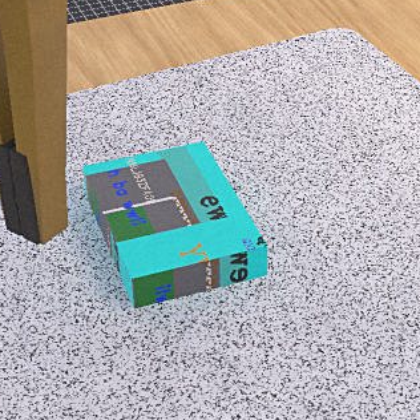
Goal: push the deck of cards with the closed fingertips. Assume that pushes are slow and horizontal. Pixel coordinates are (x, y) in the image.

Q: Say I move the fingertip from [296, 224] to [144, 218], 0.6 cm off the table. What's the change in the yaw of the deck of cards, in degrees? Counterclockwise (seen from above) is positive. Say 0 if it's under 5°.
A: 0
